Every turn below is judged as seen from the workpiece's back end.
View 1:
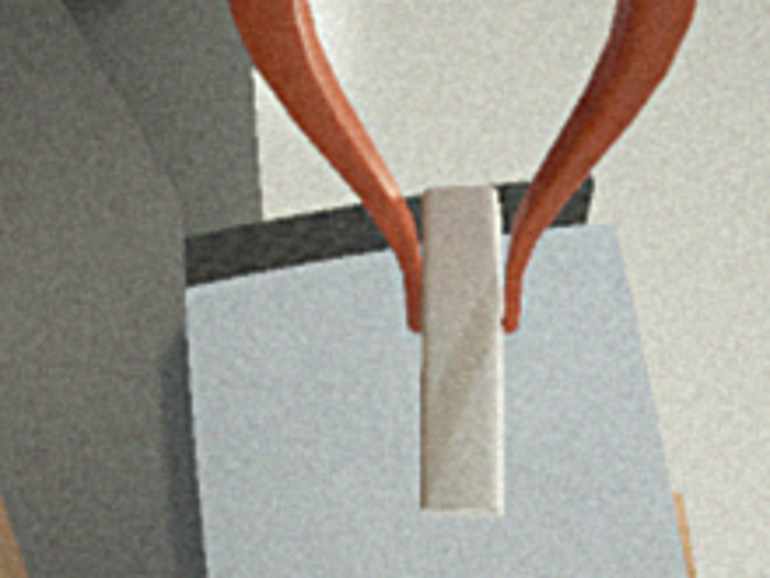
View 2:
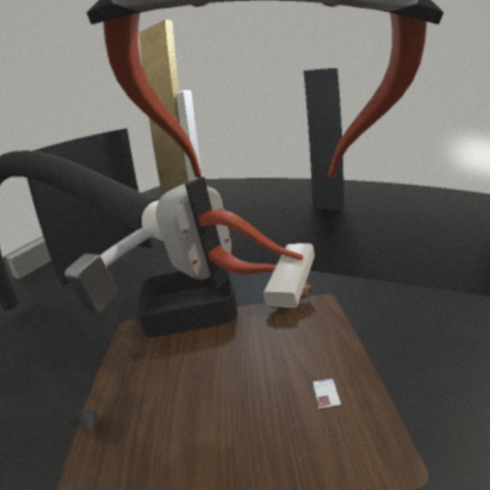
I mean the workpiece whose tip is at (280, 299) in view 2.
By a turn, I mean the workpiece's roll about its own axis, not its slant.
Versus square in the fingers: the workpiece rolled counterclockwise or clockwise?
Clockwise
